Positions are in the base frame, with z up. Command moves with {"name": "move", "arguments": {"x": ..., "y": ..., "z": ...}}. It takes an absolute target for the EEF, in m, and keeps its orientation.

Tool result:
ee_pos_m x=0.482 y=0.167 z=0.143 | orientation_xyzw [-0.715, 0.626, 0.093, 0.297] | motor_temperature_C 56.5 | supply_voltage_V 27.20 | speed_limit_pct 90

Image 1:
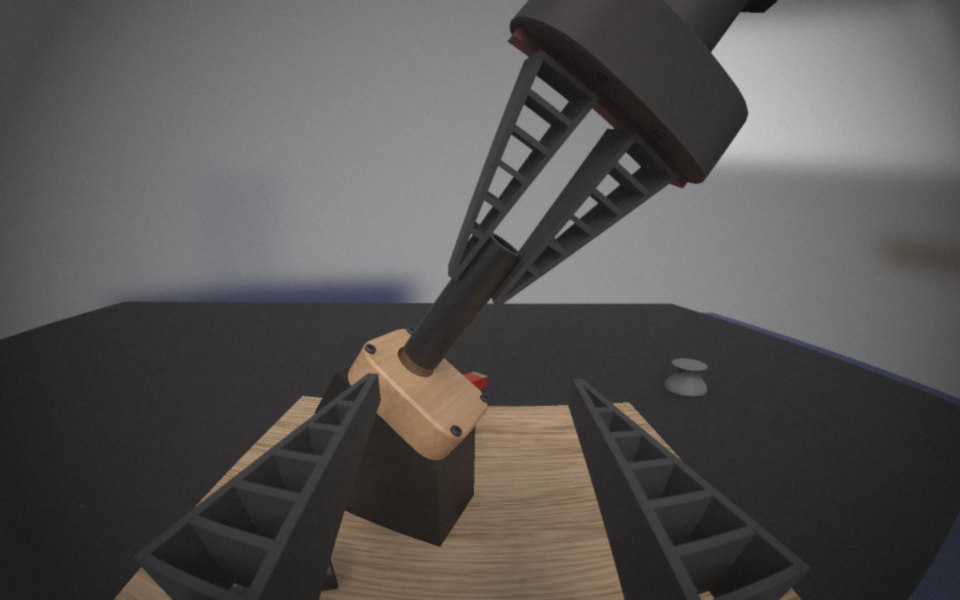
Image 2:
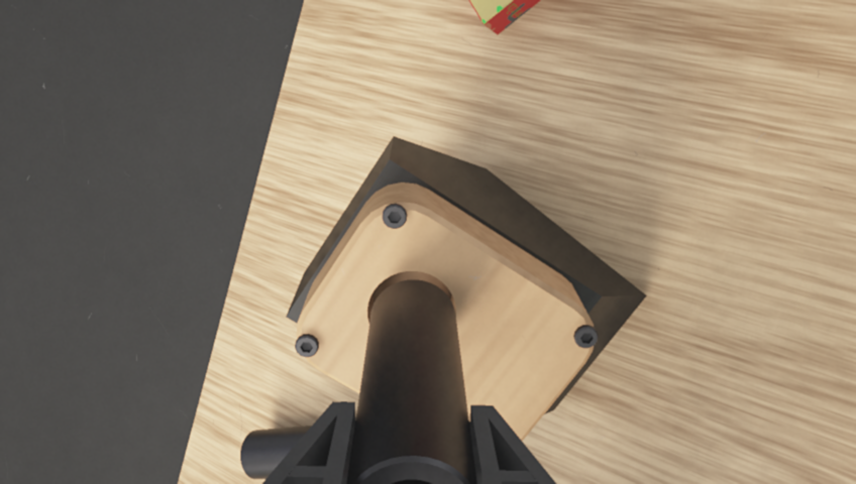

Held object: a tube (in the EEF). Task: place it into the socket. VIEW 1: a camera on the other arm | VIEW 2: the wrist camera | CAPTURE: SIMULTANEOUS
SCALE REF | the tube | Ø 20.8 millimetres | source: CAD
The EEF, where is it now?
x=0.482 y=0.167 z=0.143
